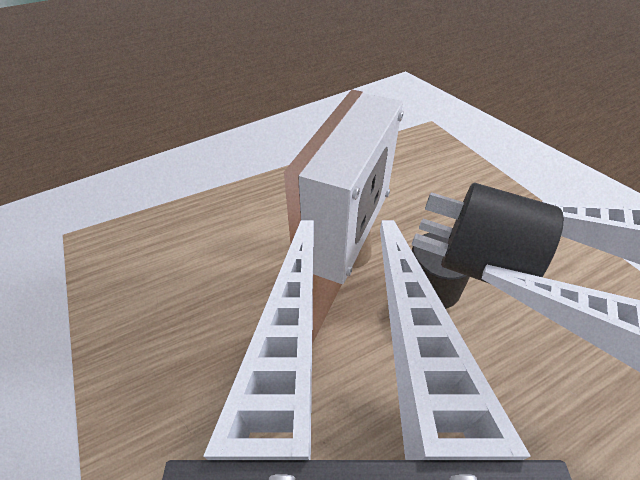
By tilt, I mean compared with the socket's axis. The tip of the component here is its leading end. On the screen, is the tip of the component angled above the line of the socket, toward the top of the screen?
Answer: Yes
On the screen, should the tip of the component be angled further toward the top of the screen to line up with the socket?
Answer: No
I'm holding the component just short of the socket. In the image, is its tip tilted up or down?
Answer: Up
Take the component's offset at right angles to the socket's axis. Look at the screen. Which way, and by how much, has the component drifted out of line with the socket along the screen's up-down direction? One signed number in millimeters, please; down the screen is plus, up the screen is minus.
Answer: +2.0 mm
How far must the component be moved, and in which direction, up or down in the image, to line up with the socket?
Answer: 2.0 mm up
